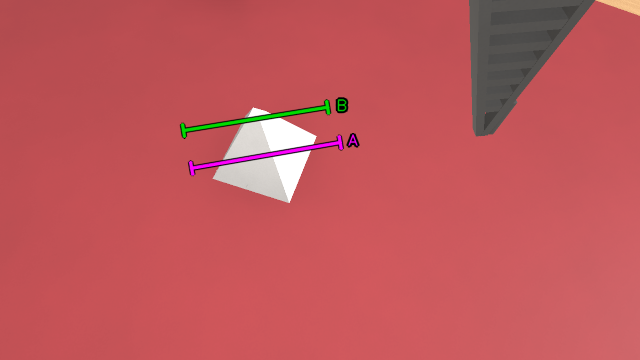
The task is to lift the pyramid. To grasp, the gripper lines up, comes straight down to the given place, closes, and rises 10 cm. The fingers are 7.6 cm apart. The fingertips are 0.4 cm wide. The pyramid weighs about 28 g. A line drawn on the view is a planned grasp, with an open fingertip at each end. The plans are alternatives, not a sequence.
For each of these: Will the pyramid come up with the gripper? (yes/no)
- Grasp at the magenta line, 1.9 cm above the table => no
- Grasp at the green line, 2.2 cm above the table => no
